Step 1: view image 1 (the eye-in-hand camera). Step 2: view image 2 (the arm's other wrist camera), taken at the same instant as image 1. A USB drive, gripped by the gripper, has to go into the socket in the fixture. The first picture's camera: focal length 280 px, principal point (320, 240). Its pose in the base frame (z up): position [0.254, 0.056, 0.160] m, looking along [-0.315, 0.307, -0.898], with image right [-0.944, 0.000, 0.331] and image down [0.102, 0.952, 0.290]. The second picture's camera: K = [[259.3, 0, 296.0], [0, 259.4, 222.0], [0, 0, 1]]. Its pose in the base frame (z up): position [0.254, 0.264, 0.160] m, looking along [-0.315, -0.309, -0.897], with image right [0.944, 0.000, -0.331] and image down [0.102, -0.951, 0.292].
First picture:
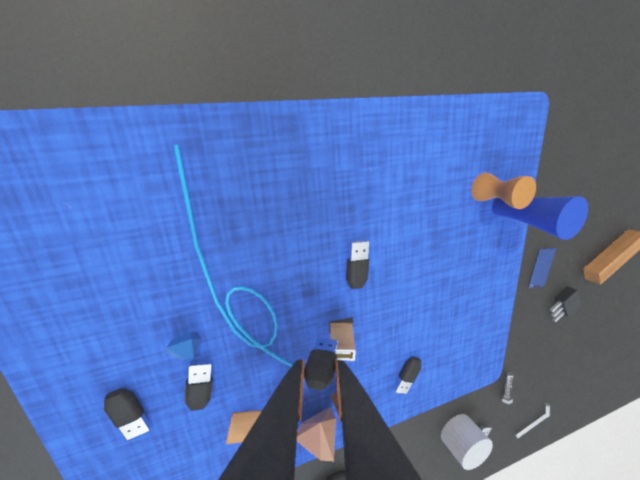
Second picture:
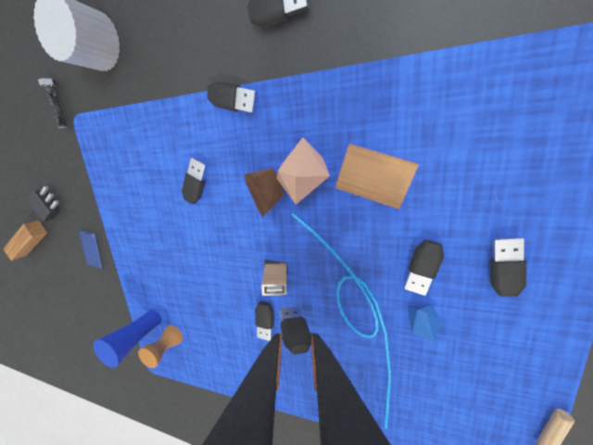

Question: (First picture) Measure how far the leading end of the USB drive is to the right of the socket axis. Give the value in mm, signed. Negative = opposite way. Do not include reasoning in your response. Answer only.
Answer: -8.9
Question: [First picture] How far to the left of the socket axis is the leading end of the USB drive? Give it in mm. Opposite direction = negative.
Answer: 8.9
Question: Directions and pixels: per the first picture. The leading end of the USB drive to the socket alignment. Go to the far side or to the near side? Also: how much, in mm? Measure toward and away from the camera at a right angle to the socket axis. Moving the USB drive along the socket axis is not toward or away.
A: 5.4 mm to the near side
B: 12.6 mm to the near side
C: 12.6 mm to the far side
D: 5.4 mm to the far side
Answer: C
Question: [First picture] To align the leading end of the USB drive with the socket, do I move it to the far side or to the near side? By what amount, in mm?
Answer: far side, 12.6 mm
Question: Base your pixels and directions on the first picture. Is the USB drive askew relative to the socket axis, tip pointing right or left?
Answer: right
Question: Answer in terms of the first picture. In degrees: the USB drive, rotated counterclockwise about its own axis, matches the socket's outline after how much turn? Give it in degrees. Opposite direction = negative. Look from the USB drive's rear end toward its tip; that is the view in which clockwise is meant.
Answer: 0
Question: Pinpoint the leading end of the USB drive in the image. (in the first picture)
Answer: (327, 341)
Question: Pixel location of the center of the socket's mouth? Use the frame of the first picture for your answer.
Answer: (342, 354)
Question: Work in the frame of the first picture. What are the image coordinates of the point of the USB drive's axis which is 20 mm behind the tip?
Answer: (320, 366)
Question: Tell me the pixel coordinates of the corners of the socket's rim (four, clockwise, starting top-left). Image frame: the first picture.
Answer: (332, 351), (353, 351), (353, 358), (332, 358)
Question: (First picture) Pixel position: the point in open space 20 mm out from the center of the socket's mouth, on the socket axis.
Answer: (344, 380)
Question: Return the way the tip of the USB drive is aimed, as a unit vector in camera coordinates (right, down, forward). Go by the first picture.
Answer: [0.20, -0.30, 0.93]
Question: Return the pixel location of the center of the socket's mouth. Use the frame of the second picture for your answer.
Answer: (274, 289)
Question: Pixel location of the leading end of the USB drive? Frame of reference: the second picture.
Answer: (289, 310)
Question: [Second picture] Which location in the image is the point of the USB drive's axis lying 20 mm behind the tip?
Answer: (295, 332)
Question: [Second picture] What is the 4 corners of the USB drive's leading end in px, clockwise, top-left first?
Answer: (279, 308), (299, 306), (298, 312), (280, 314)
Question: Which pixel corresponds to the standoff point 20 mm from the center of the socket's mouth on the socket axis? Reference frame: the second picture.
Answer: (272, 310)
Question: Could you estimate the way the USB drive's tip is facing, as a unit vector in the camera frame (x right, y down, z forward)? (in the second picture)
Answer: [-0.20, -0.31, 0.93]
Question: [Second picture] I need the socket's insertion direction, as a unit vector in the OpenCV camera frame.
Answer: [-0.04, -0.31, 0.95]
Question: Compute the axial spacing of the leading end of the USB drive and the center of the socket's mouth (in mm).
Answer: 3.9 mm
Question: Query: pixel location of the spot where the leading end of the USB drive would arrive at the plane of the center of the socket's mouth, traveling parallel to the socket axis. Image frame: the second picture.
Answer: (289, 306)
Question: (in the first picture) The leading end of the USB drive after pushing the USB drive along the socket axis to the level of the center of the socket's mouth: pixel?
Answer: (327, 337)
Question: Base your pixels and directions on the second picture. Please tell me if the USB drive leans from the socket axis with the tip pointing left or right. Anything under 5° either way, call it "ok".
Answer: left
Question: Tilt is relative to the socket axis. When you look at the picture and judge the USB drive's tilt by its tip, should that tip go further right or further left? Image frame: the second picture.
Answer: The tip should go further right.
